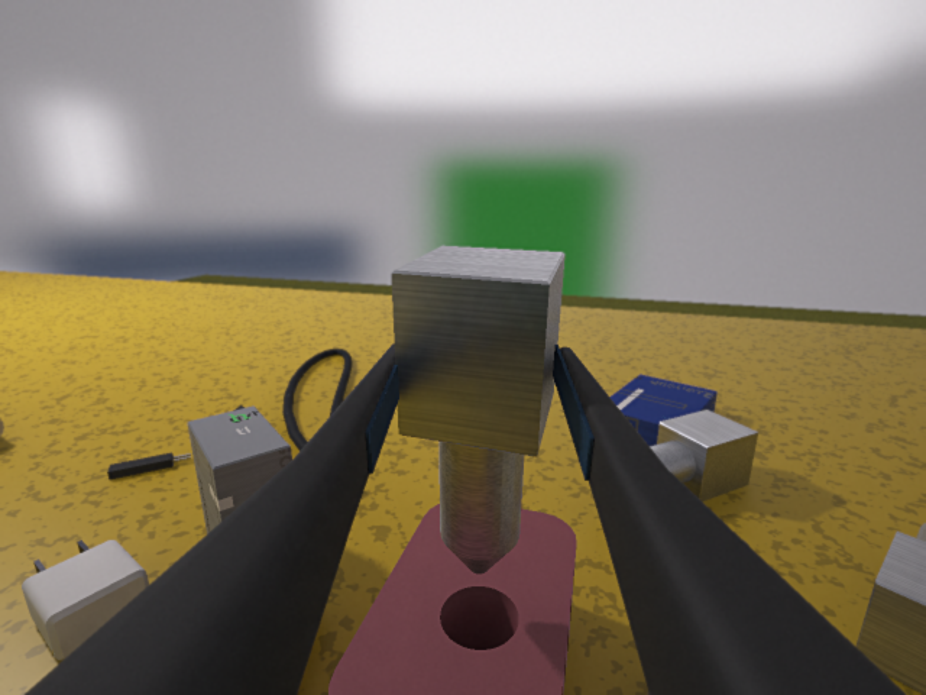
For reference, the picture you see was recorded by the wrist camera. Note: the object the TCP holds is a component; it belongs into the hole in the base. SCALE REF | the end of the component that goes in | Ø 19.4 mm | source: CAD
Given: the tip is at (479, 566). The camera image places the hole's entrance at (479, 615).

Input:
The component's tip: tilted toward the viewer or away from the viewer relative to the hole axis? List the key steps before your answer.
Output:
Tip at (479, 566)
50 mm back along its center line: (483, 387)
If it were straight, that would be at (481, 381)
The difference has a component of 5.7 px toward the viewer
At about 1.67 px/mm, that's 5.7 / 1.67 = 3.4 mm
Its top leans asin(3.4 / 50) = 4° that way, so its tip points away from the viewer
Final answer: Away
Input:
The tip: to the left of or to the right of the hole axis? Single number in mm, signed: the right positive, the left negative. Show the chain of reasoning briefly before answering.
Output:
Tip at (479, 566), hole at (479, 615)
Gap along the axis ≈ 11.4 mm
Pushed straight in, it lands at (478, 603)
Its miss has a component of 0.9 px to the left
Scale that way ≈ 3.92 px/mm
Offset = 0.9 / 3.92 = 0.2 mm
Final answer: -0.2
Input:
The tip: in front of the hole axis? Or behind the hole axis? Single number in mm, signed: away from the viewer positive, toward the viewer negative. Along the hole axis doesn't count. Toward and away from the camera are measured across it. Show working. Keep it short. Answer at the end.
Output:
Tip at (479, 566), hole at (479, 615)
Gap along the axis ≈ 11.4 mm
Pushed straight in, it lands at (478, 603)
Its miss has a component of 12.5 px away from the viewer
Scale that way ≈ 3.12 px/mm
Offset = 12.5 / 3.12 = 4.0 mm
Final answer: 4.0
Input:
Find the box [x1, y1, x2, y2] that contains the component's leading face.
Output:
[469, 559, 488, 574]
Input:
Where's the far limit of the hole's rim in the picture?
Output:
(479, 586)
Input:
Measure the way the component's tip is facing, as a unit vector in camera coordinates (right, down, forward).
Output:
[-0.01, 0.93, 0.36]
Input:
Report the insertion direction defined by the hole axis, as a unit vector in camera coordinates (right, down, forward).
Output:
[0.00, 0.96, 0.30]
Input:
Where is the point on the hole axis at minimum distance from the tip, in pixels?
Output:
(479, 578)
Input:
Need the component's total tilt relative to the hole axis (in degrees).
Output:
4
